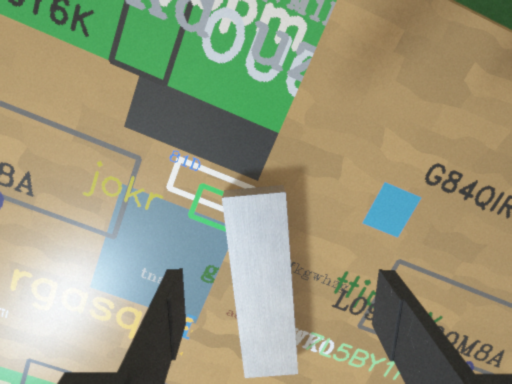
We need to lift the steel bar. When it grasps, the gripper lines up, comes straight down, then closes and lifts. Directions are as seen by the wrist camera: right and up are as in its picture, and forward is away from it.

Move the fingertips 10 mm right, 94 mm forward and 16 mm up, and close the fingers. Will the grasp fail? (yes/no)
yes
